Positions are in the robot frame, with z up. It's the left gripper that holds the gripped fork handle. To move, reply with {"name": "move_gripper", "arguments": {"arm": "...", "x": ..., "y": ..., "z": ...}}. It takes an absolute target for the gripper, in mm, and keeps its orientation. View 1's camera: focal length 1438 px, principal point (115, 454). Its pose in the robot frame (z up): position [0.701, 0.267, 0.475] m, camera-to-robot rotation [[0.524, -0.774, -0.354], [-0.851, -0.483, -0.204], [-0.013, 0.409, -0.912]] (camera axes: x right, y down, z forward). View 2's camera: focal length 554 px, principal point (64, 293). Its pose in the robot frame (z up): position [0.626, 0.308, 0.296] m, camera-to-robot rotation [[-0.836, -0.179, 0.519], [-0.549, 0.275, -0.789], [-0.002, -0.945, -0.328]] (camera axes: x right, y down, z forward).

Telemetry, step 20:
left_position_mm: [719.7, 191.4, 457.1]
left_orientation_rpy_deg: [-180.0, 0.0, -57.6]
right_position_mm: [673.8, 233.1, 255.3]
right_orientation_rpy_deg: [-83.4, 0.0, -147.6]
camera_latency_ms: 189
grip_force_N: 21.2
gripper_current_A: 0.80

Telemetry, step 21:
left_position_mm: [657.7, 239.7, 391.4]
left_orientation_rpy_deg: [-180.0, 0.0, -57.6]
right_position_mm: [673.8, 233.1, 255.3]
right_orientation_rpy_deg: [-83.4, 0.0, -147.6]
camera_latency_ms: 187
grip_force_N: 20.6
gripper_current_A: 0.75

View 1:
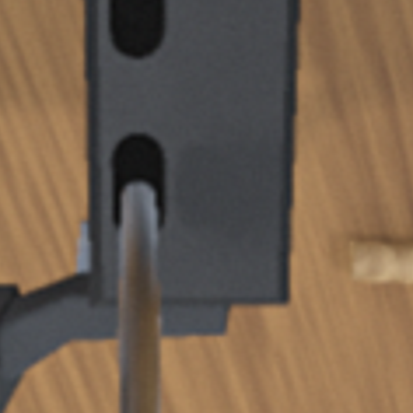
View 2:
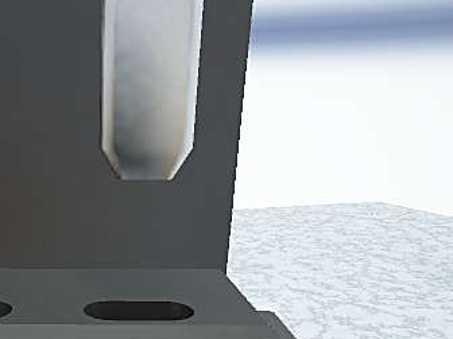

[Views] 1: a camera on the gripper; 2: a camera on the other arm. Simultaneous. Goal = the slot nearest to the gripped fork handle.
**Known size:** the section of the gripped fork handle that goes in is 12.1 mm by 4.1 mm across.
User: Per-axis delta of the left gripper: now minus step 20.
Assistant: [-62.0, 48.3, -65.7]
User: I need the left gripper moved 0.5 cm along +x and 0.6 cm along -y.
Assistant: {"name": "move_gripper", "arguments": {"arm": "left", "x": 662.7, "y": 233.7, "z": 391.4}}
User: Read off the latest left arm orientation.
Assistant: [-180.0, 0.0, -57.6]
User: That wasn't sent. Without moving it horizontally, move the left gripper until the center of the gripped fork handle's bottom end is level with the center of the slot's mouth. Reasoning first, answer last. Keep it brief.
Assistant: Now at [657.7, 239.7, 391.4]
Move by [0.0, 0.0, -18.8]
x: 657.7 + 0.0 = 657.7
y: 239.7 + 0.0 = 239.7
z: 391.4 - 18.8 = 372.6
So: {"name": "move_gripper", "arguments": {"arm": "left", "x": 657.7, "y": 239.7, "z": 372.6}}
